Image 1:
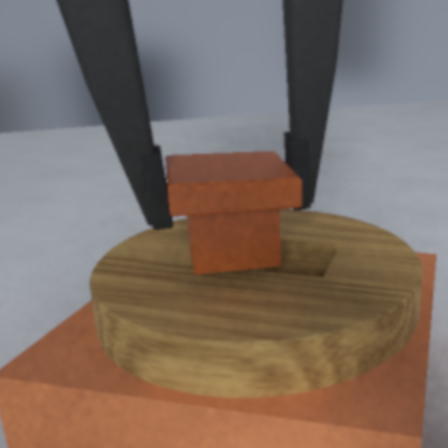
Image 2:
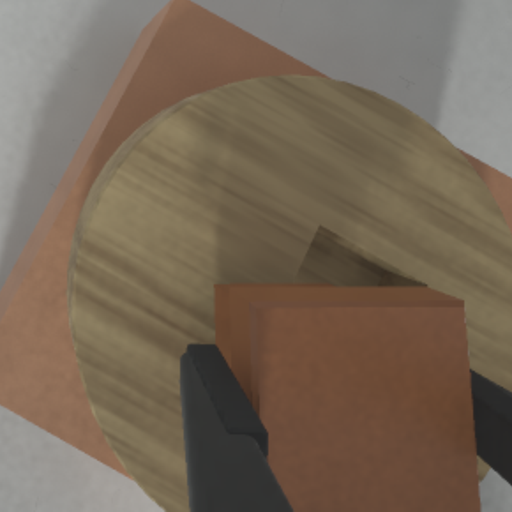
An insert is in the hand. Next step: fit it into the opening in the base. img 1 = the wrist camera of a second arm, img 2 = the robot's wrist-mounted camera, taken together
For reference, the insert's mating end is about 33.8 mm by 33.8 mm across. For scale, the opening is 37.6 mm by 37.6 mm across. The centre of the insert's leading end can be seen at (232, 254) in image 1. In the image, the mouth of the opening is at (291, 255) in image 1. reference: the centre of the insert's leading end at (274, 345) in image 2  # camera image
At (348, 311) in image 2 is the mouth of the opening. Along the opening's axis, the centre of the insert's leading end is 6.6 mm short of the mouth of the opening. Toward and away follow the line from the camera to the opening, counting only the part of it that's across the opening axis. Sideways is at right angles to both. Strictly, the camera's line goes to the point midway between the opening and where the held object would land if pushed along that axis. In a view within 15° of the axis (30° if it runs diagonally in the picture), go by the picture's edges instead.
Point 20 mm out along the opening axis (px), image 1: (290, 213)
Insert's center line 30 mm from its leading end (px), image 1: (229, 185)
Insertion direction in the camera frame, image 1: [-0.03, 0.93, 0.36]
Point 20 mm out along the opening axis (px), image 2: (398, 338)
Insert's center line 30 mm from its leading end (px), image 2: (342, 401)
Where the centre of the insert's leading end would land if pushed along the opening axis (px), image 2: (263, 336)
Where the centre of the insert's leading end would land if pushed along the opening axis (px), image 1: (233, 268)
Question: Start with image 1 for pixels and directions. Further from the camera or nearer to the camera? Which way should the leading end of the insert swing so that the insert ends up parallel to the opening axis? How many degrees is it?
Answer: Nearer, 0.1 degrees
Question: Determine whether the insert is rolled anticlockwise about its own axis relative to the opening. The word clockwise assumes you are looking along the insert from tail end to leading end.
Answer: Yes
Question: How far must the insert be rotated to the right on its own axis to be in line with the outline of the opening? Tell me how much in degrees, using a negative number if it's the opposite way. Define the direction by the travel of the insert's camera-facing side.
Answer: -28.4
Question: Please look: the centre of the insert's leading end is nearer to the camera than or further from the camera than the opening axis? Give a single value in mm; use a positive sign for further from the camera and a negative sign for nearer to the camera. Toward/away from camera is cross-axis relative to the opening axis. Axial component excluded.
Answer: -11
